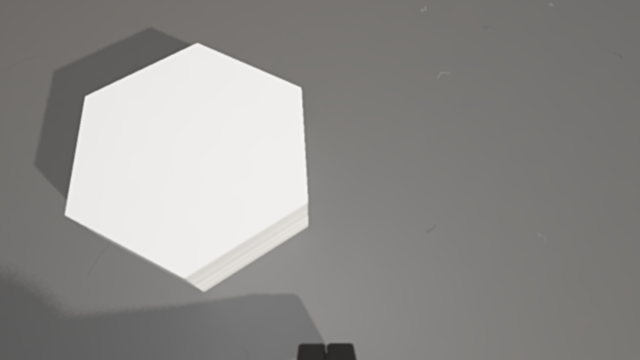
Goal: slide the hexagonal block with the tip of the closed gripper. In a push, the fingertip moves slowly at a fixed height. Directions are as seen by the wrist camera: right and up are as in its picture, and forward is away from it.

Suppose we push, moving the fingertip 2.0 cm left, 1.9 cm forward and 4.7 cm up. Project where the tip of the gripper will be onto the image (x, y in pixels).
[252, 161]

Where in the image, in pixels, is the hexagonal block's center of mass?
[200, 163]

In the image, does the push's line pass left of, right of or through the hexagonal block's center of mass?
Right of it

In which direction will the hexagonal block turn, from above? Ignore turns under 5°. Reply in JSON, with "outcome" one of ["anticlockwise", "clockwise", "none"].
{"outcome": "anticlockwise"}
